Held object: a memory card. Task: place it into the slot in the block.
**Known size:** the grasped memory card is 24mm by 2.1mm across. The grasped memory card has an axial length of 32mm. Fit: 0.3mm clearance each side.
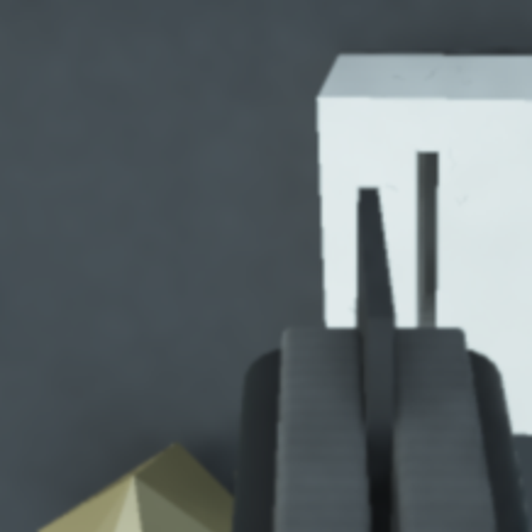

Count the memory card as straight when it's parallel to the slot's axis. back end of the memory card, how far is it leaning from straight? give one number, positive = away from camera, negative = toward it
-6.3°
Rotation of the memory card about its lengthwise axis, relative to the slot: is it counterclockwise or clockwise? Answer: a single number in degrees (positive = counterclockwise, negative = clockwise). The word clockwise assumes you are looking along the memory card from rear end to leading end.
-1.7
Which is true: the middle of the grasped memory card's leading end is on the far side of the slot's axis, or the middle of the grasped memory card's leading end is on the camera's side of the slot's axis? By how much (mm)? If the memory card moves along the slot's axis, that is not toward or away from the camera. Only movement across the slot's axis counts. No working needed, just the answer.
camera's side, 4.5 mm
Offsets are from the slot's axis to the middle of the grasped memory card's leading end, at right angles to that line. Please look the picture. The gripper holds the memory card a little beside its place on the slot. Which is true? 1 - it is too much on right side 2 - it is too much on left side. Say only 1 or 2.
2
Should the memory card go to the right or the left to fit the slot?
It should go to the right.
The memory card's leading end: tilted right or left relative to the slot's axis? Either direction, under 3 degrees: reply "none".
left
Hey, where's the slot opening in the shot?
(426, 248)
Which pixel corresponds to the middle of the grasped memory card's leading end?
(366, 300)
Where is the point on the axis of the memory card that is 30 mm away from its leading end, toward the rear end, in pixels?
(378, 448)
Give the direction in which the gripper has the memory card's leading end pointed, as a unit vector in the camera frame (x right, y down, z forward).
[0.00, -0.43, 0.90]
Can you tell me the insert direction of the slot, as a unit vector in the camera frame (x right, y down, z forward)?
[0.16, -0.50, 0.85]
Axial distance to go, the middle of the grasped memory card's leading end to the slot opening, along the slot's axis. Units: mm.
24.6 mm
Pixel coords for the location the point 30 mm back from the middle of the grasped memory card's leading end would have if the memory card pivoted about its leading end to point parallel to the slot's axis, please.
(318, 471)
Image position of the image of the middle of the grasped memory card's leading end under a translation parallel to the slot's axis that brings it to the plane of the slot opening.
(392, 204)
